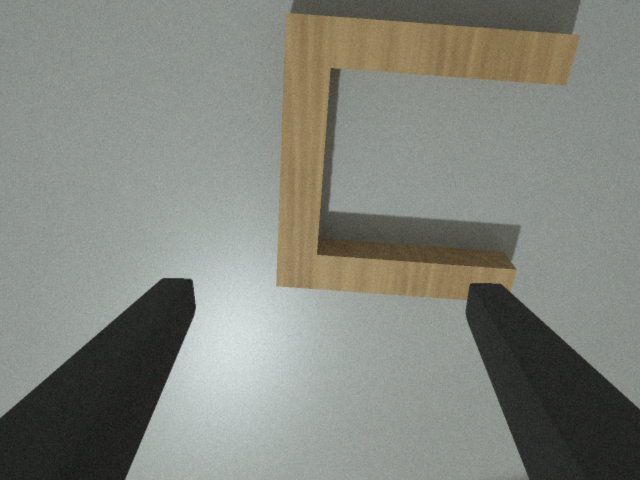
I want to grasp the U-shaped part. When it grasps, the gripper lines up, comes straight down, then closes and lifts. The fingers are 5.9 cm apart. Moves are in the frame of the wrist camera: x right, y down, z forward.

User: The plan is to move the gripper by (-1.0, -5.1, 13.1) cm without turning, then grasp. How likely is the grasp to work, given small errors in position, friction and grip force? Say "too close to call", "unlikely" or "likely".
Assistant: likely
